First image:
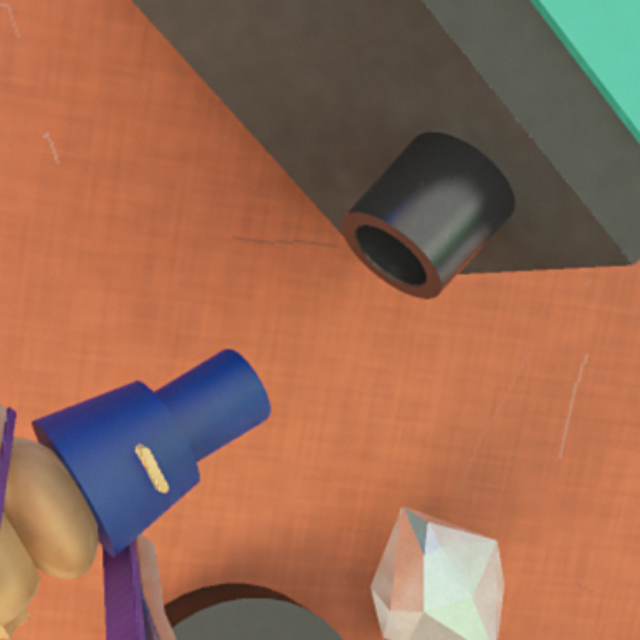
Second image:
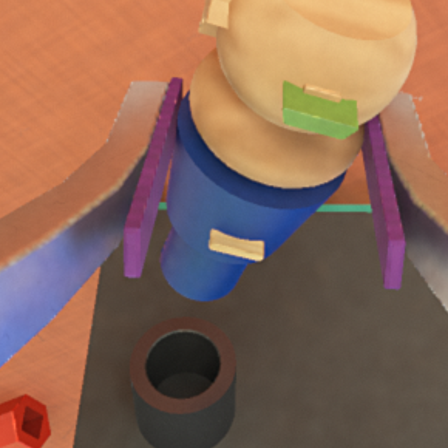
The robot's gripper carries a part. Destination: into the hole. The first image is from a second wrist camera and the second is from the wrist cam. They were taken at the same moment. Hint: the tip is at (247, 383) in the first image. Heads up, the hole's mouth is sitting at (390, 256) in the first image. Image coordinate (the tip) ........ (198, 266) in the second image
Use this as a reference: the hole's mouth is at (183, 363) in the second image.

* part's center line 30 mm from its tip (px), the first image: (52, 501)
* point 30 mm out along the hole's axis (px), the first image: (234, 427)
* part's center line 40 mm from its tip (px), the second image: (305, 54)
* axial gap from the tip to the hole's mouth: 25 mm
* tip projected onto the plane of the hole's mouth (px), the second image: (202, 364)
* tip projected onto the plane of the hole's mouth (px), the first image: (376, 240)

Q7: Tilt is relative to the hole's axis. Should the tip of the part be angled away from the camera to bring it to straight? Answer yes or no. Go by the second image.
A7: no

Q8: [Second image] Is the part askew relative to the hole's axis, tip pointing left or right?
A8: left

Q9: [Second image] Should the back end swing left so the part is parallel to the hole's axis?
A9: yes

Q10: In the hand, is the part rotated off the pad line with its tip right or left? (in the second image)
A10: left

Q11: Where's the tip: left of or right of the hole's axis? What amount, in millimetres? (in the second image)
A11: right, 3 mm

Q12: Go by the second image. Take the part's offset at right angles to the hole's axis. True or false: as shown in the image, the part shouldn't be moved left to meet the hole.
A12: False

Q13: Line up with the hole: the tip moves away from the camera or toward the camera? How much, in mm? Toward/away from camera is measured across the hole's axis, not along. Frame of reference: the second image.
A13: 0 mm
